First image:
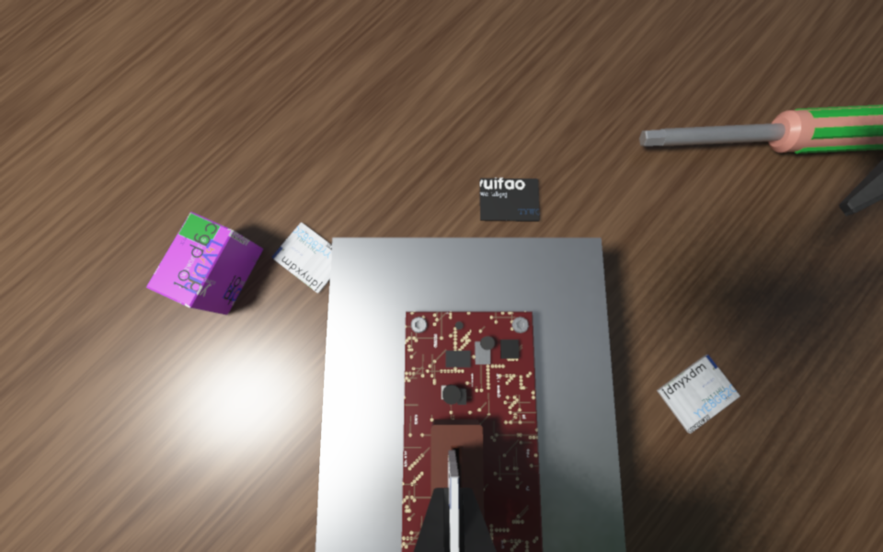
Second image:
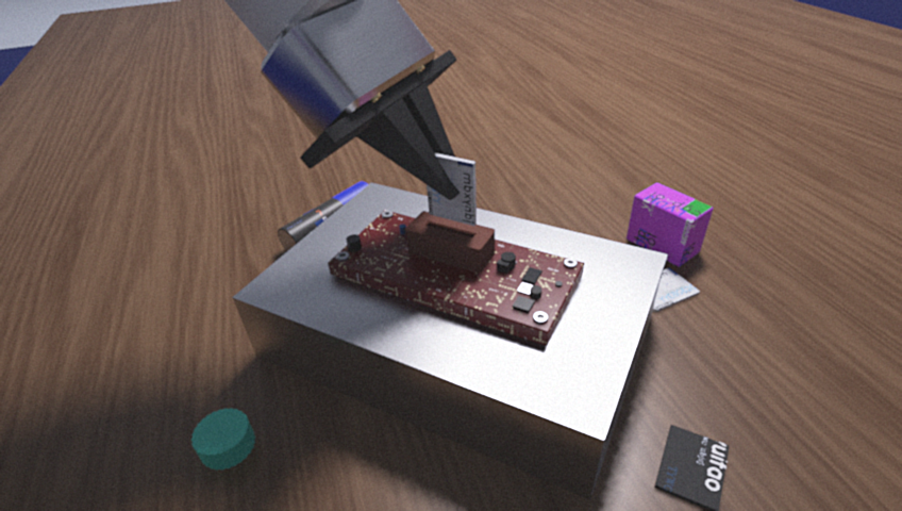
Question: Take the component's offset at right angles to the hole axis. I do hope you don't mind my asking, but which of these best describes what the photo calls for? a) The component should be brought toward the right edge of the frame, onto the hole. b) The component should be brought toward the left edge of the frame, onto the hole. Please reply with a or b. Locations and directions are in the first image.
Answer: a

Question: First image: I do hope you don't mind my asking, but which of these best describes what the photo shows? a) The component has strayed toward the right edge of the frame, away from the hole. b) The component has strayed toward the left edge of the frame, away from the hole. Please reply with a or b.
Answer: b

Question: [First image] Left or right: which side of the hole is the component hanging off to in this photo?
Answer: left

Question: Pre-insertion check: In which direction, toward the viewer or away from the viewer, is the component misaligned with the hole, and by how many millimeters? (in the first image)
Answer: Toward the viewer, 1 mm

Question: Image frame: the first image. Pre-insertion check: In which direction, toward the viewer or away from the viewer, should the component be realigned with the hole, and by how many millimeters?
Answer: Away from the viewer, 1 mm

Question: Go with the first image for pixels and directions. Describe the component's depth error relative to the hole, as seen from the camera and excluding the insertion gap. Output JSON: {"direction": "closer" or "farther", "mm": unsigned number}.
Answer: {"direction": "closer", "mm": 1}
